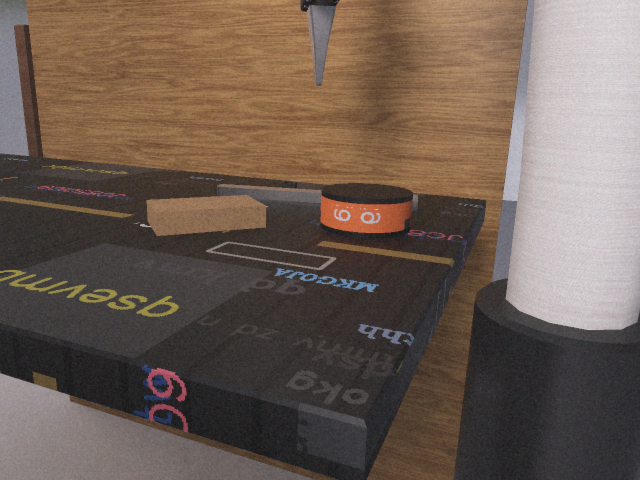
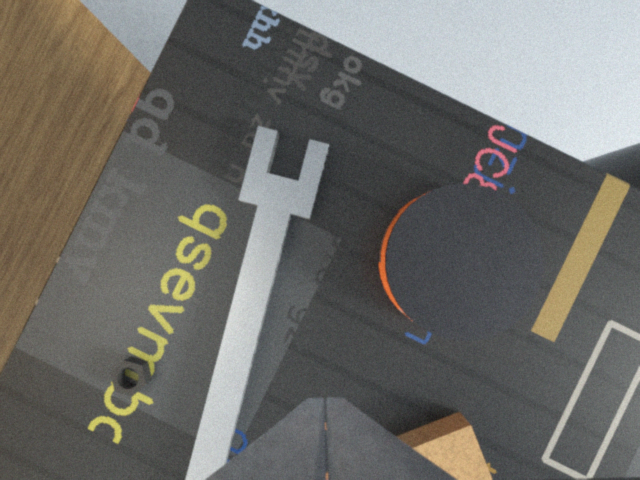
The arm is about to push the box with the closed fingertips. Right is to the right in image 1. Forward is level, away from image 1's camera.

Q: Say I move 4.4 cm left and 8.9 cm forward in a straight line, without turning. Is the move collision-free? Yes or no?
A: Yes
